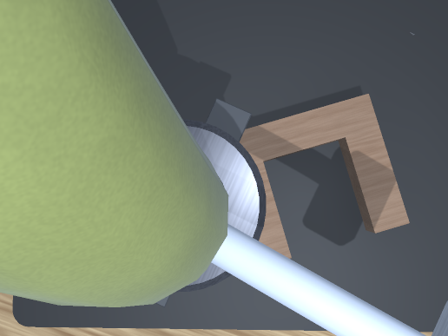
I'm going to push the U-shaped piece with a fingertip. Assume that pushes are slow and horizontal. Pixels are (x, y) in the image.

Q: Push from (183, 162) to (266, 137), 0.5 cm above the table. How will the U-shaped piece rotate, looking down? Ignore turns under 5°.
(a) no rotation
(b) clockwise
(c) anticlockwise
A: b
